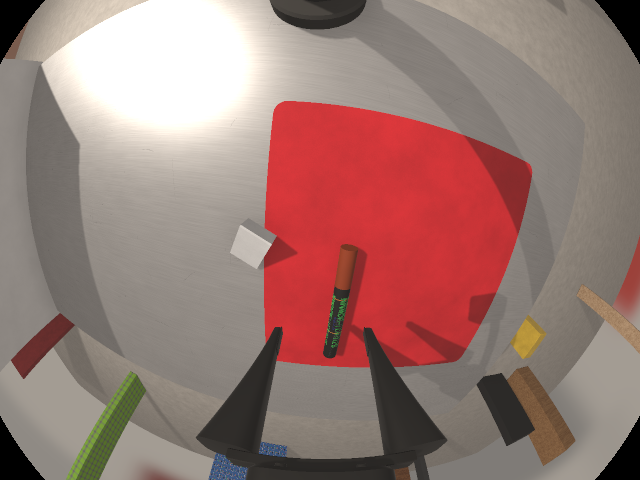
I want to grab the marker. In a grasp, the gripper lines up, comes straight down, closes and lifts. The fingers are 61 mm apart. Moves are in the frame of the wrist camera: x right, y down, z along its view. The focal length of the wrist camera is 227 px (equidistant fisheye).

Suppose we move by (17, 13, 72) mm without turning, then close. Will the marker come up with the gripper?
Yes.

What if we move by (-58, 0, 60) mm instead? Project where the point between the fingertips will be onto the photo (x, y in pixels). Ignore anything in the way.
(265, 306)

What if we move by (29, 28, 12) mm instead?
(357, 354)

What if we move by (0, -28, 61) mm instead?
(322, 280)

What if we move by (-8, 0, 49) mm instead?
(314, 311)

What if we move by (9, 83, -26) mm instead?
(334, 431)

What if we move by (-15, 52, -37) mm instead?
(301, 415)

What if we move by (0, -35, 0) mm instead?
(323, 286)
